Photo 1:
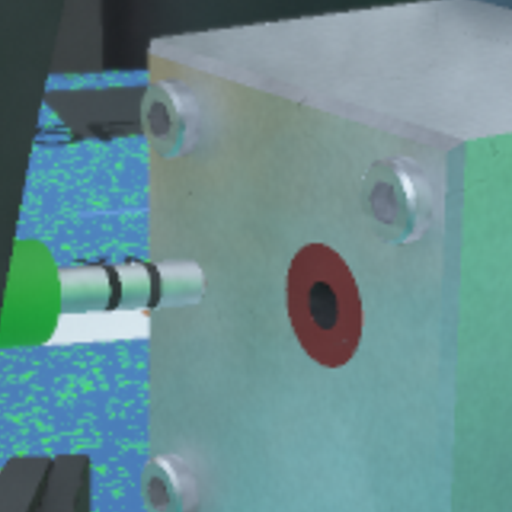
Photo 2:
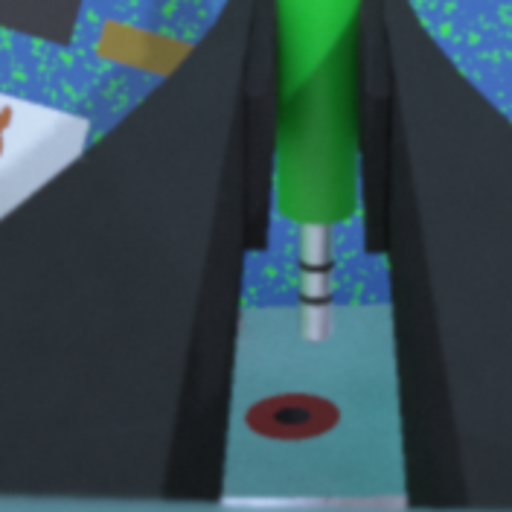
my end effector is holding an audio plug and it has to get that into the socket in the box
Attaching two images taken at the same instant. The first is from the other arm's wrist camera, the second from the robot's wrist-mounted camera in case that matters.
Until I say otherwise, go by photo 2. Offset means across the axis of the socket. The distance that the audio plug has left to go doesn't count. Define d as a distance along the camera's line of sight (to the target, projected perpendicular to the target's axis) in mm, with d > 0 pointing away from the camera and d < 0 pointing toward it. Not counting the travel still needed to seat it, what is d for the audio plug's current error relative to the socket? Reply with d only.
-2.9
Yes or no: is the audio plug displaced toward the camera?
Yes
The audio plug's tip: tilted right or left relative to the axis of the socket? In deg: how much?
Left, 3 degrees
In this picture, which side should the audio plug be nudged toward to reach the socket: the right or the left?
It should be nudged toward the left.
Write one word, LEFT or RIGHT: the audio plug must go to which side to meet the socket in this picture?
LEFT
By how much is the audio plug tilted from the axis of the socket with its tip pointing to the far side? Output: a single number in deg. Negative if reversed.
6
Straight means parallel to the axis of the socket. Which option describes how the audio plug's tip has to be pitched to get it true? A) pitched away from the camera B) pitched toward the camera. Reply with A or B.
B
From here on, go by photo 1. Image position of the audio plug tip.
(197, 282)
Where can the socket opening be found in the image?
(323, 305)
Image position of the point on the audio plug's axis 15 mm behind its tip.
(23, 293)
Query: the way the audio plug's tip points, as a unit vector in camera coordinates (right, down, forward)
[0.86, -0.06, 0.51]
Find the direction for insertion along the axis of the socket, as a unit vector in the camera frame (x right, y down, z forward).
[0.83, -0.17, 0.53]
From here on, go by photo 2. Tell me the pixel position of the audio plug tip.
(315, 335)
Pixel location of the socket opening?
(292, 416)
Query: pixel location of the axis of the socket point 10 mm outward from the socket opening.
(287, 323)
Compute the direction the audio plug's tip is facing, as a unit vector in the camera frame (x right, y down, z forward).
[0.01, 0.97, 0.24]
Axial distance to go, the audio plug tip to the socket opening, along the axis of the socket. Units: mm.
10.0 mm
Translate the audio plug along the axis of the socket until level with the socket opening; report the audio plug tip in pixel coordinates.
(320, 429)
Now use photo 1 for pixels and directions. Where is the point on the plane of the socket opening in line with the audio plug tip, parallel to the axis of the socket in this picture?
(302, 261)
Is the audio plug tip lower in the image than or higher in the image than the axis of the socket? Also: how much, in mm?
Higher, 3.7 mm
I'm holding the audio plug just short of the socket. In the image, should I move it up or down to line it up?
down
